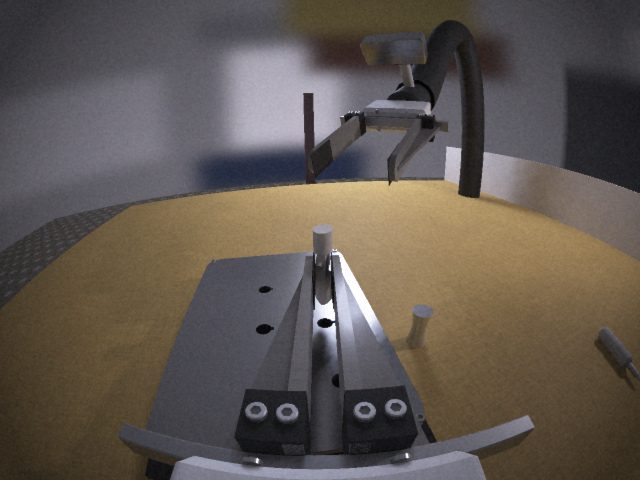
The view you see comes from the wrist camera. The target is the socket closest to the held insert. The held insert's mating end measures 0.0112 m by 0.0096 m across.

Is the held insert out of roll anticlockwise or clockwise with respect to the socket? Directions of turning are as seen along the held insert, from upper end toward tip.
clockwise
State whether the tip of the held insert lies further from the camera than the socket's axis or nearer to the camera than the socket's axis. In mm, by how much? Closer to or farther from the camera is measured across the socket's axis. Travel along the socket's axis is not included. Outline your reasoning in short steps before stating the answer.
Tip at [323, 303], socket at [325, 323]
Gap along the axis ≈ 10.4 mm
Pushed straight in, it lands at [323, 315]
Its miss has a component of 7.3 px further from the camera
Scale that way ≈ 0.94 px/mm
Offset = 7.3 / 0.94 = 7.8 mm
Answer: further, 7.8 mm
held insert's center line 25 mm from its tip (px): [322, 269]
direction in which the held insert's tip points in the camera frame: [0.01, 0.91, 0.42]
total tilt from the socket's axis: 2°
